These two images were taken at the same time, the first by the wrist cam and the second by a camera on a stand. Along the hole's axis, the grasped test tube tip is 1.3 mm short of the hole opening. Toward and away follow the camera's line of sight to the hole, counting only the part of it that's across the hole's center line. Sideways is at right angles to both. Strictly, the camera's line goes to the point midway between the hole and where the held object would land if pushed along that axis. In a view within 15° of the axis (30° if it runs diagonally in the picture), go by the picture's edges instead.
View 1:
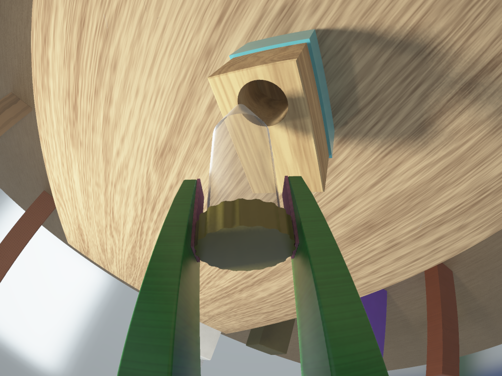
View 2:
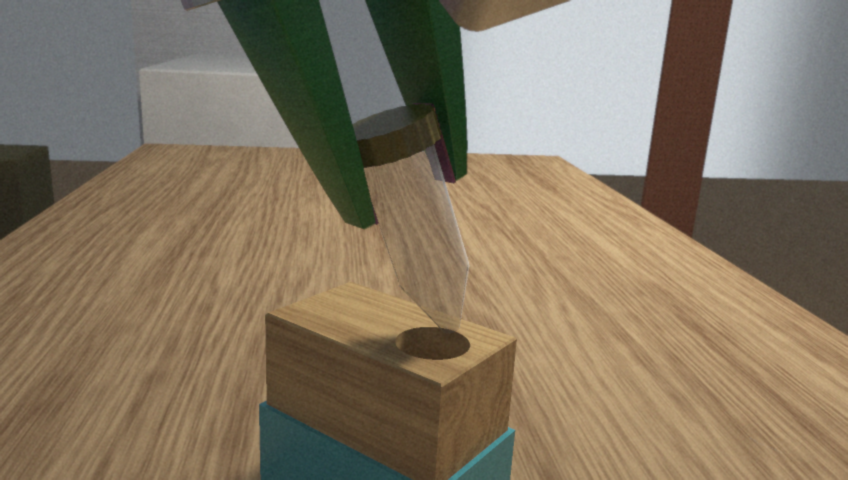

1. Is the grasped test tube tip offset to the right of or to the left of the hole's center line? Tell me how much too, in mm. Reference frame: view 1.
Left, 7.8 mm
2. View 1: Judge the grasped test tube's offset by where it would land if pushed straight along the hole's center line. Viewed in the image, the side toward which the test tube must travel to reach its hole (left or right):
Right
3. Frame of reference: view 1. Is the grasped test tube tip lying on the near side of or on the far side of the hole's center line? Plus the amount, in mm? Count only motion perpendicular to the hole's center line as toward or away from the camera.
Far side, 9.2 mm
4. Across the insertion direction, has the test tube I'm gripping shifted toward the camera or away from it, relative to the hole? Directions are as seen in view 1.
It has shifted away from the camera.
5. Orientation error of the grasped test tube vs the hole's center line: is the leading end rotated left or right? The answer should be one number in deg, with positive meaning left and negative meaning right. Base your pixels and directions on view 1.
20
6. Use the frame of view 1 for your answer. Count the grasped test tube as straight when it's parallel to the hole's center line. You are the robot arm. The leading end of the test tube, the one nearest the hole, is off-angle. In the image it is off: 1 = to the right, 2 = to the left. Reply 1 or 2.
2
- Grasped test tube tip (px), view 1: (240, 109)
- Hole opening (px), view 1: (262, 103)
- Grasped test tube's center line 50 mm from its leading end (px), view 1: (242, 180)
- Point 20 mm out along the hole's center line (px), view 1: (250, 122)
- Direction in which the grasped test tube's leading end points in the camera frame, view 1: [-0.05, -0.77, 0.63]
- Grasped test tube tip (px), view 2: (451, 328)
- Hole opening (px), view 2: (432, 342)
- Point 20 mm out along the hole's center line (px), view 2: (436, 289)
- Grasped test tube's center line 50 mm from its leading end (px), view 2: (412, 206)
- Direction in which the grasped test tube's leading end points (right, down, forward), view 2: [0.28, 0.88, 0.39]
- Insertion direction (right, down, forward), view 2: [-0.05, 0.95, 0.30]
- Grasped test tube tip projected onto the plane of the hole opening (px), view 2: (451, 331)
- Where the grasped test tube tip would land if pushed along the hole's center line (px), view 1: (241, 108)
